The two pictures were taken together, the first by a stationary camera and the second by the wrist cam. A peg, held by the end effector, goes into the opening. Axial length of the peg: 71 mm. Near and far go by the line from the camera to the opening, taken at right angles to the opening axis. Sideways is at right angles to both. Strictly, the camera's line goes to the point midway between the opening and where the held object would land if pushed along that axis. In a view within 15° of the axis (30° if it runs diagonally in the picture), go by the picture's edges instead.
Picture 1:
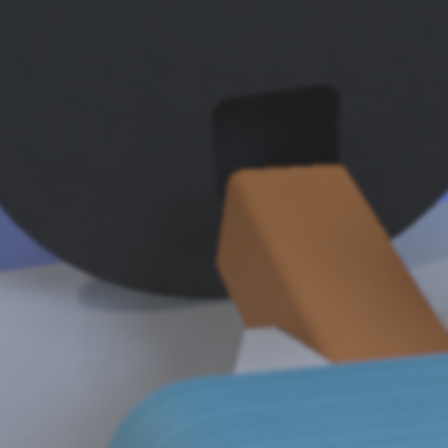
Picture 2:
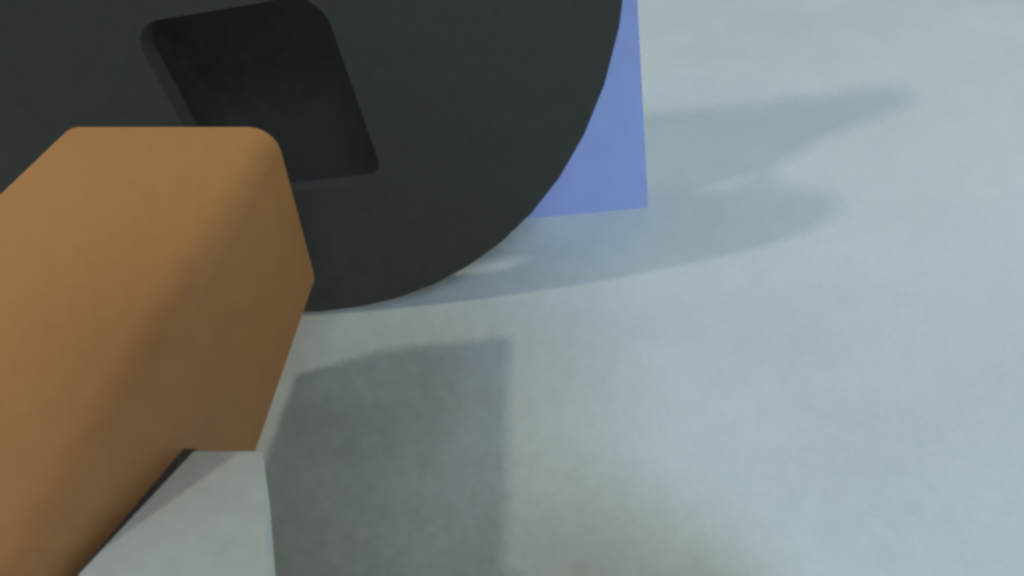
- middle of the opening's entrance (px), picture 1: [278, 147]
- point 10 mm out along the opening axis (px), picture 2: [240, 137]
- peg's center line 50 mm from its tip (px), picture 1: [353, 353]
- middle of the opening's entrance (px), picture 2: [265, 108]
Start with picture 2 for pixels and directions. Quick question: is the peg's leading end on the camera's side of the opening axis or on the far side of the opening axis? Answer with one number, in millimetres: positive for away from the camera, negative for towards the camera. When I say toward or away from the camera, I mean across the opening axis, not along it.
+7
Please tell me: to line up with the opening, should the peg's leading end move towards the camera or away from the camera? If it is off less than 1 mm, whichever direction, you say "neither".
towards
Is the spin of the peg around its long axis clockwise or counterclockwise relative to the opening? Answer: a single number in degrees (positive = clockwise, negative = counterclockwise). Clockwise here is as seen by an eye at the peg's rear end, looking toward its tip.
+10
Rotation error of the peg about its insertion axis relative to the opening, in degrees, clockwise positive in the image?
+10
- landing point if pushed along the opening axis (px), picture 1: [262, 169]
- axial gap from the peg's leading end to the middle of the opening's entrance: 22 mm
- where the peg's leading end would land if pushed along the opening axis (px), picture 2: [258, 143]
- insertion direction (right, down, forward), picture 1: [-0.17, -0.55, 0.82]
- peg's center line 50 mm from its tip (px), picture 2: [4, 535]
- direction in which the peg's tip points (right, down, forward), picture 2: [0.00, -0.67, 0.75]
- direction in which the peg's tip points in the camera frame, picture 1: [-0.27, -0.56, 0.79]
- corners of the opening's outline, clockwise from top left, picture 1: [209, 100], [340, 81], [342, 190], [218, 209]
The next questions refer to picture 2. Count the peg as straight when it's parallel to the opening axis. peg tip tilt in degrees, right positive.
-4
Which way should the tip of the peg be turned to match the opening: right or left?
Right
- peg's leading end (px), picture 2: [199, 217]
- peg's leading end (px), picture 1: [281, 219]
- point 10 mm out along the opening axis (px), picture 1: [286, 168]
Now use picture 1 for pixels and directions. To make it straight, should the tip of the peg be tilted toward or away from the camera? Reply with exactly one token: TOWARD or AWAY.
AWAY
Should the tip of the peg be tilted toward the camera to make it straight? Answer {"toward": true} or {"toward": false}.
{"toward": false}
